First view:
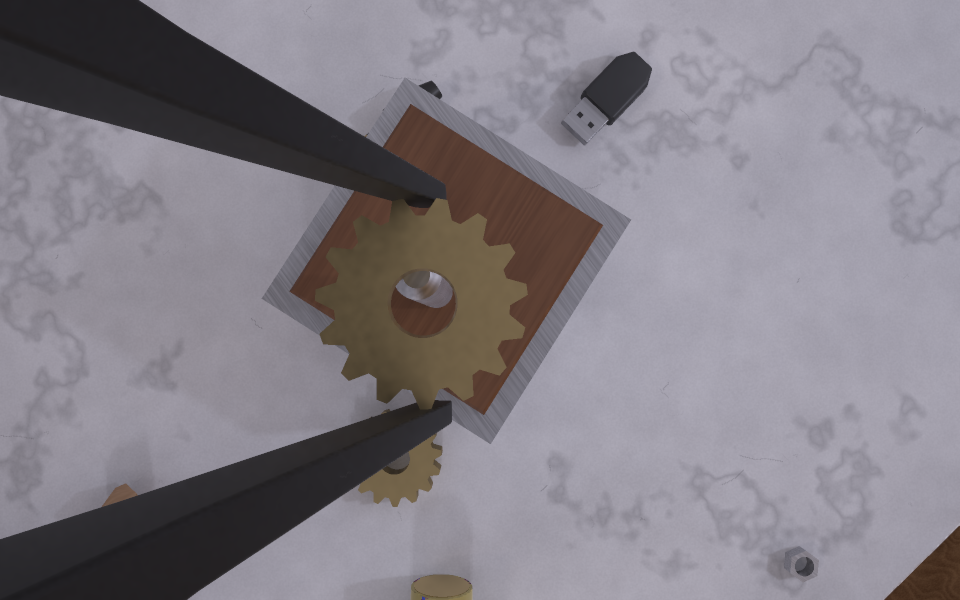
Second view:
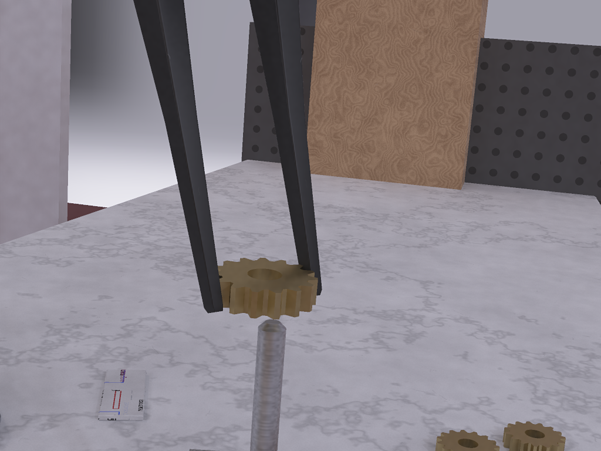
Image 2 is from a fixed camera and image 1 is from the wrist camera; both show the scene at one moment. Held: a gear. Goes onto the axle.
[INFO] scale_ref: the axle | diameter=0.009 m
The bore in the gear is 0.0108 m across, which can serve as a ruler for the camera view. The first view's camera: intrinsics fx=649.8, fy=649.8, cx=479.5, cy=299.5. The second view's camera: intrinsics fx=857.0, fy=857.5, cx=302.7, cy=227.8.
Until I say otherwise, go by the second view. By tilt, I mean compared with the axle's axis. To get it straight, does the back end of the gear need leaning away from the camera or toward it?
Away from the camera

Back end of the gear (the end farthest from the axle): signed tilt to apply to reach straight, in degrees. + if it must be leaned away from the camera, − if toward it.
4°

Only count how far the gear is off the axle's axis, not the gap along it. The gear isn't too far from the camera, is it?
No, it isn't.

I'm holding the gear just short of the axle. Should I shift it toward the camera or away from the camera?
I should shift it away from the camera.
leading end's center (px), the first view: [423, 303]
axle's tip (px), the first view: [416, 274]
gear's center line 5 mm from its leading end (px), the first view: [423, 303]
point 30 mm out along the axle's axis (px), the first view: [396, 257]
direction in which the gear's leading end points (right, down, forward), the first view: [-0.07, 0.01, 1.00]
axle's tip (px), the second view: [272, 321]
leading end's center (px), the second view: [262, 299]
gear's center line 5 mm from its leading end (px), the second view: [263, 284]
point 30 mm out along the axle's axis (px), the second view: [279, 229]
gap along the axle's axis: 8.5 mm
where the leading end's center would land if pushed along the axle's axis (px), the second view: [261, 325]
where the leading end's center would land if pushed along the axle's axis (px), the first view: [427, 304]
